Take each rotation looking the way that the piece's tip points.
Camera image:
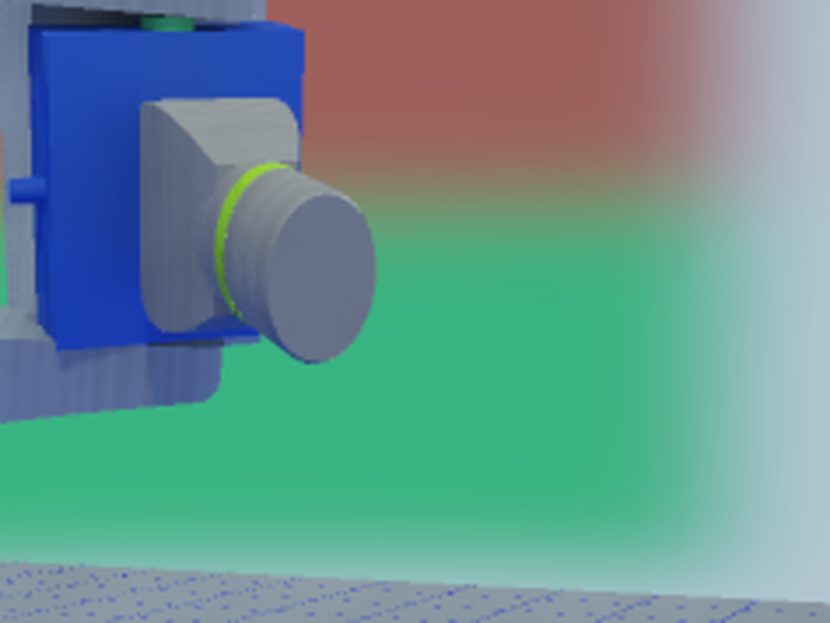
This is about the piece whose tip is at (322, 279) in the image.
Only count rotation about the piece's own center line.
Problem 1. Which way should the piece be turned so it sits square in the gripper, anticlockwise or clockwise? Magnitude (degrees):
5° anticlockwise
